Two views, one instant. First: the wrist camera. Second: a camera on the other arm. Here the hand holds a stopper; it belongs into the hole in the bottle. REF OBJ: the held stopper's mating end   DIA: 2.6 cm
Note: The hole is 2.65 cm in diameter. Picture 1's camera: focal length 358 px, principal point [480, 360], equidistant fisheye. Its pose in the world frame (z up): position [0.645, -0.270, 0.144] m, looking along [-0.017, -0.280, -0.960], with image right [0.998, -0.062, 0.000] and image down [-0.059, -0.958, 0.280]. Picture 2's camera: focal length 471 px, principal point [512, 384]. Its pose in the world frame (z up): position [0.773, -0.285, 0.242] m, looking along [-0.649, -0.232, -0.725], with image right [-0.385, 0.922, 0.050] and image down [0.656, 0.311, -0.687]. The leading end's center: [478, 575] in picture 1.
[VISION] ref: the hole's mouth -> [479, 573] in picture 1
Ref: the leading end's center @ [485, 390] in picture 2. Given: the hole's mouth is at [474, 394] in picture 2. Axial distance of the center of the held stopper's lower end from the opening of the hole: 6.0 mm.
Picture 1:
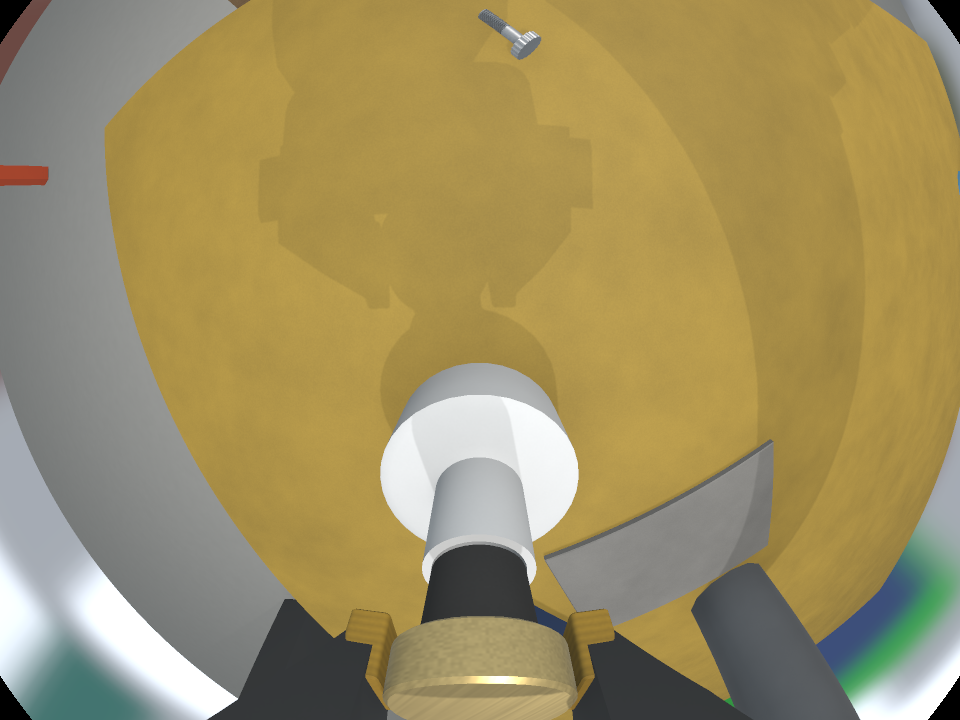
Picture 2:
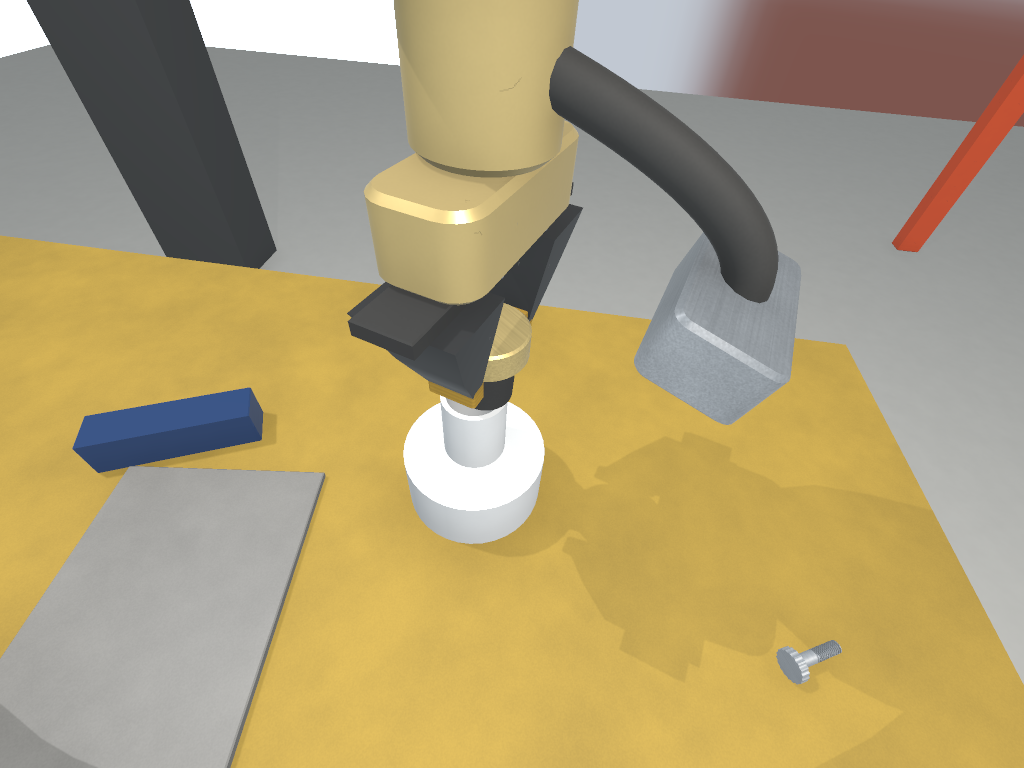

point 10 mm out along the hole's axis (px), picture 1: [479, 601]
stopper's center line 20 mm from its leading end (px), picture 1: [479, 641]
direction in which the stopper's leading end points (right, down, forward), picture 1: [-0.01, -0.28, 0.96]
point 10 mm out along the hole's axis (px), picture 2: [473, 379]
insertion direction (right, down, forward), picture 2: [-0.05, 0.69, 0.72]
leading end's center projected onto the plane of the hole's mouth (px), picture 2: [485, 399]
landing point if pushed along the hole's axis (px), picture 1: [478, 559]

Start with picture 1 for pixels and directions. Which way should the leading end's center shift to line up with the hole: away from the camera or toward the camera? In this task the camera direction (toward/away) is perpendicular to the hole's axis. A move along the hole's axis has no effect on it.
away

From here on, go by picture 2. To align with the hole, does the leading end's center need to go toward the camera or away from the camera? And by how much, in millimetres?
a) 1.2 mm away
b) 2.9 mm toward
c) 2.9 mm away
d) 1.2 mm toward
c

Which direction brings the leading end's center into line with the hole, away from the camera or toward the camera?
away
